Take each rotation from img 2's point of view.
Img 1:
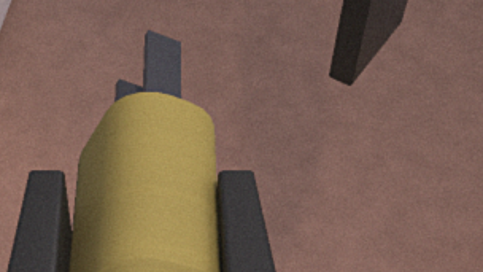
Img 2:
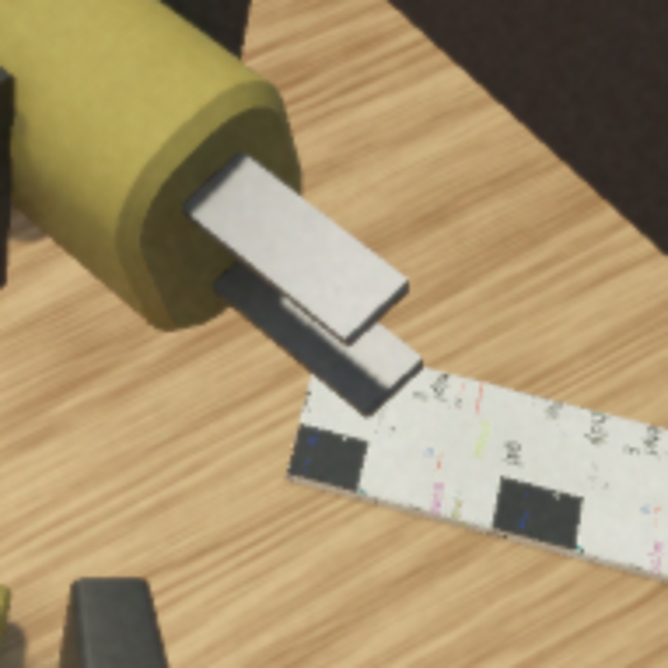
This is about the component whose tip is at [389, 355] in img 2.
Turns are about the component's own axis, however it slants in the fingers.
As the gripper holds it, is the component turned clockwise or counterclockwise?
Counterclockwise
